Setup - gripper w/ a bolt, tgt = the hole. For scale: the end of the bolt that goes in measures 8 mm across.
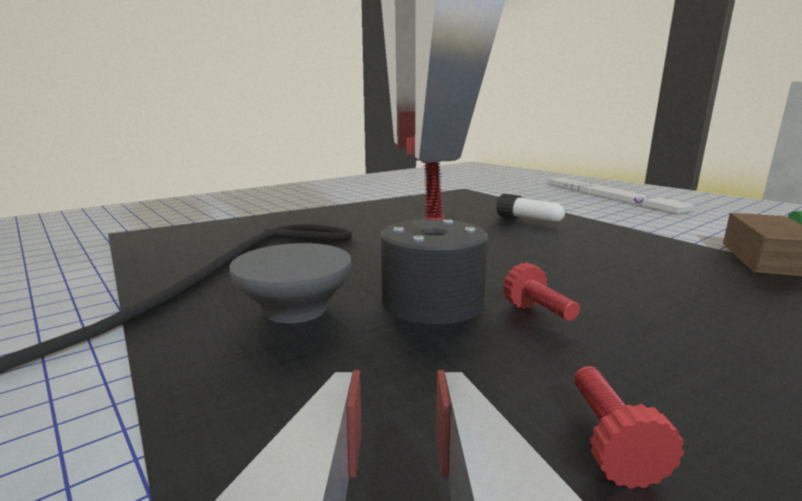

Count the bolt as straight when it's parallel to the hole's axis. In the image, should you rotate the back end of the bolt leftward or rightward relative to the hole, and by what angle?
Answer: Rightward, 4°
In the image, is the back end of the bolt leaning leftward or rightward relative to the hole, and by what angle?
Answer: Leftward, 4°
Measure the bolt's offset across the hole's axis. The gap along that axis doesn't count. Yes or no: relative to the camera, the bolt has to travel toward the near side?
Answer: No
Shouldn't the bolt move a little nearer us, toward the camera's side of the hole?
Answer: No
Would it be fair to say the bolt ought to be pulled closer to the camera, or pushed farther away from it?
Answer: pushed
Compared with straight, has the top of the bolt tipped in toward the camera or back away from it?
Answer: It has tipped 9 degrees back away from the camera.
